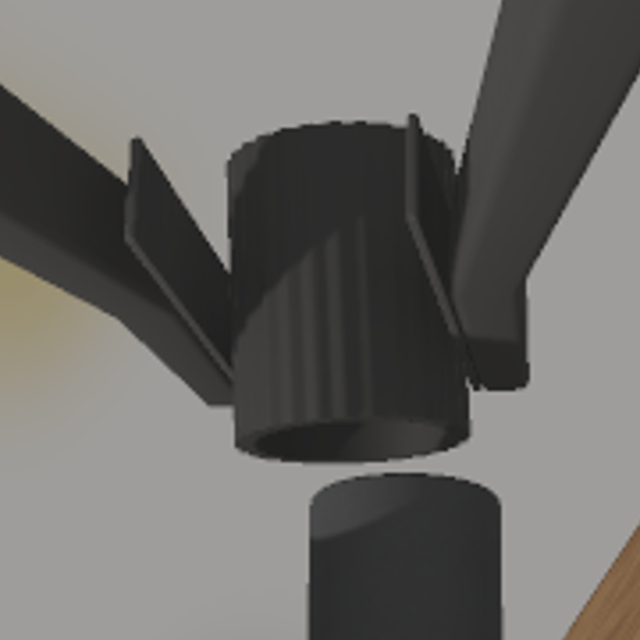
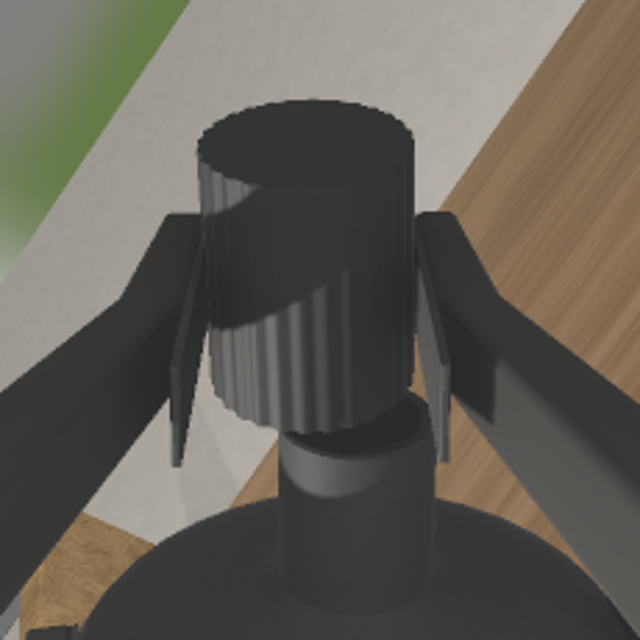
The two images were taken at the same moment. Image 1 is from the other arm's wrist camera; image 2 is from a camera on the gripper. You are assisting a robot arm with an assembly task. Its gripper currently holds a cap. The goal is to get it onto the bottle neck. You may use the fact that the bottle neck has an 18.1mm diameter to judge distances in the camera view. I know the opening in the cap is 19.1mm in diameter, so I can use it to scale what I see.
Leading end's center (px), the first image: [353, 441]
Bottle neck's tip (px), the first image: [405, 500]
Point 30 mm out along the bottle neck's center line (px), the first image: [406, 215]
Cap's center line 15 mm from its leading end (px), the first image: [346, 291]
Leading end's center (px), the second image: [313, 370]
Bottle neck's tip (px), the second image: [357, 415]
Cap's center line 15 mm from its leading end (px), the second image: [309, 251]
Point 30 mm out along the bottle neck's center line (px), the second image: [359, 161]
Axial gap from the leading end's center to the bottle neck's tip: 0.0060 m
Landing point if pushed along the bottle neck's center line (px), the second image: [313, 419]
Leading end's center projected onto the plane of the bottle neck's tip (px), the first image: [352, 501]
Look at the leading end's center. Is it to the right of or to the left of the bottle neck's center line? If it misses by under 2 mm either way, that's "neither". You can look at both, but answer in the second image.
Left
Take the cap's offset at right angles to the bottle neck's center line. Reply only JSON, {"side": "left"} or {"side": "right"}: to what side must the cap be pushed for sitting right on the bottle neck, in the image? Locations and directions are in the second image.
{"side": "right"}
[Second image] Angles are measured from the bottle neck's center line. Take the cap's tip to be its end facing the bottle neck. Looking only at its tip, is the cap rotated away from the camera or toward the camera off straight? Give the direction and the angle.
Away from the camera, 8°
